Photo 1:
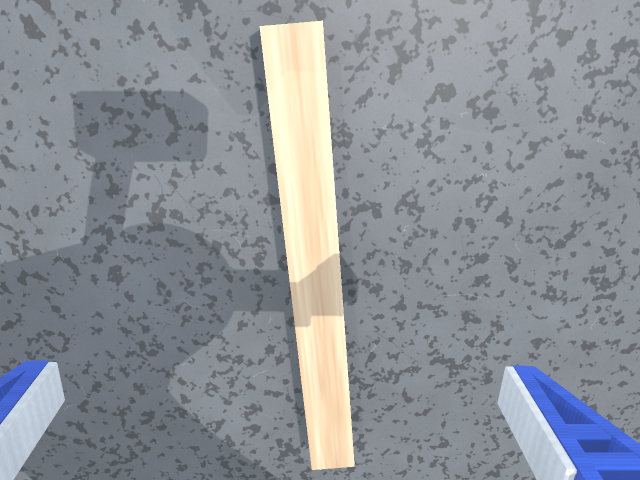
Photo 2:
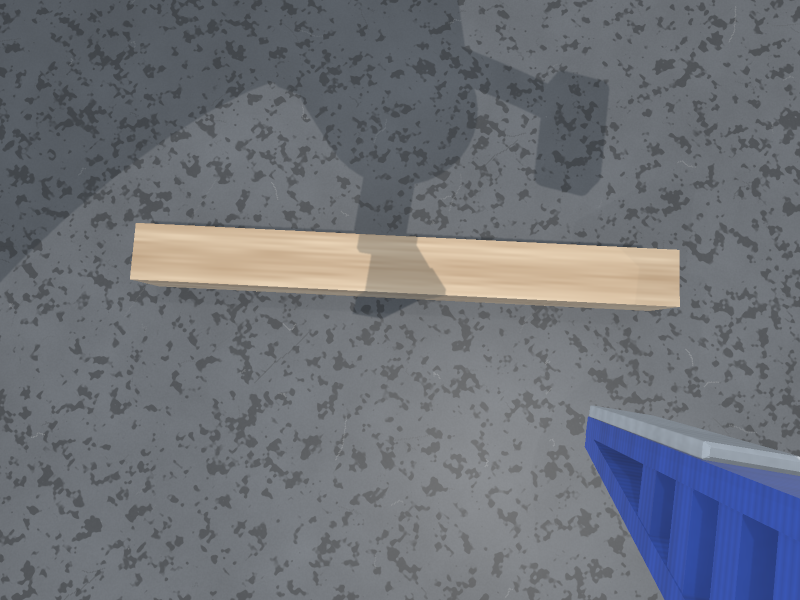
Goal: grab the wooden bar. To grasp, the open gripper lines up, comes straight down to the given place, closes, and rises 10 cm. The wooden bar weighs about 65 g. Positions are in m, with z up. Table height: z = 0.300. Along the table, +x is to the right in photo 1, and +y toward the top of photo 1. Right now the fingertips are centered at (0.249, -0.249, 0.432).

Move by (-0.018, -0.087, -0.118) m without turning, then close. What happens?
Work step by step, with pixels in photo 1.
Open fingertips: (168, 367) and (353, 369)
Their height above the table: 0.014 m
Way in: clear.
The fingers overlap it by 0.008 m from their tips.
Width at the pads: 0.022 m
Once gripped, the pads press on it about 5° from head-on.
Weight: about 65 g
Center of mass: (315, 277), 0.050 m horizontally from the middle of where it's gripped
The pads can hold that.
Answer: It's held firmly, and lifts cleanly.
